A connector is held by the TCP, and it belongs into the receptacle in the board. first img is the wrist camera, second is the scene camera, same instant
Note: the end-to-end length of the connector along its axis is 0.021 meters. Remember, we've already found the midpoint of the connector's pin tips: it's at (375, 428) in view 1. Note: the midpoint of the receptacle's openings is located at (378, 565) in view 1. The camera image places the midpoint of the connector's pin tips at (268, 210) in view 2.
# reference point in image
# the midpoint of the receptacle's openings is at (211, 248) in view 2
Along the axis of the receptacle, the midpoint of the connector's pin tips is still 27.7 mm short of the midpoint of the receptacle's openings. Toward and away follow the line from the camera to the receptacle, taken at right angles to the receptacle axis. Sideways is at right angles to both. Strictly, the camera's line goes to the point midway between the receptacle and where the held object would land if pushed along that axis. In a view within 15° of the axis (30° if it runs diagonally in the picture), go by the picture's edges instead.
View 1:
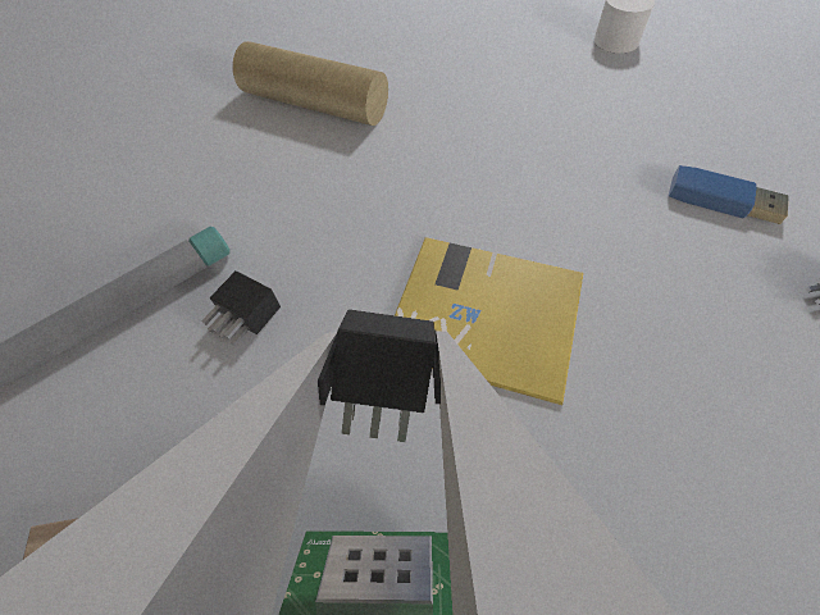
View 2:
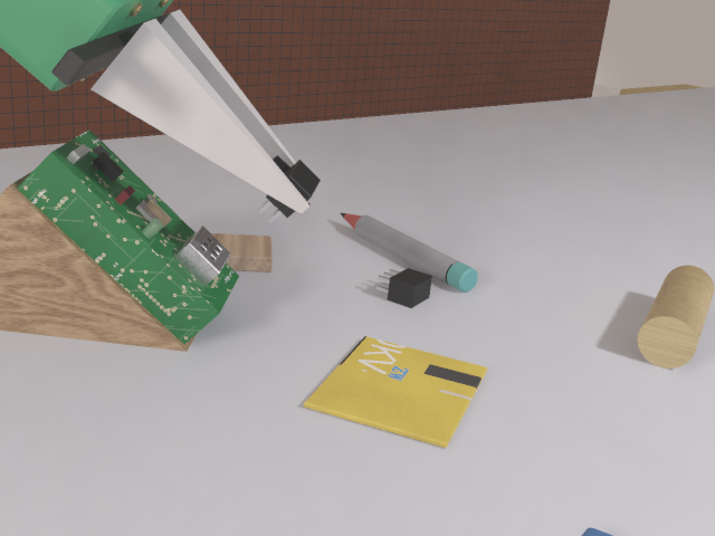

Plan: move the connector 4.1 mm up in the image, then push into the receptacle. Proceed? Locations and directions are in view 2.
Not yet. Swing the connector's back end 9 deg farther from the camera, pivoting on its leading end. Then make that move, and slide it straight in.
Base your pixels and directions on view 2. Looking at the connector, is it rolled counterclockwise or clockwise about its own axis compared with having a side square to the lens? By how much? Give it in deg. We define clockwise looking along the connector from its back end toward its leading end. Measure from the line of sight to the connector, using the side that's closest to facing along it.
7 deg counterclockwise
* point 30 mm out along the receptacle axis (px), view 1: (372, 429)
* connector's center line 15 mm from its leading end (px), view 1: (385, 354)
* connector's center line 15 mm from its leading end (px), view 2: (295, 187)
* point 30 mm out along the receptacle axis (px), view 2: (265, 199)
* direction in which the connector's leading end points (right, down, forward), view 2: [-0.70, 0.56, 0.44]
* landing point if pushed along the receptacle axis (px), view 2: (218, 255)
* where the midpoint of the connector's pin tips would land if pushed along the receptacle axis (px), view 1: (380, 548)
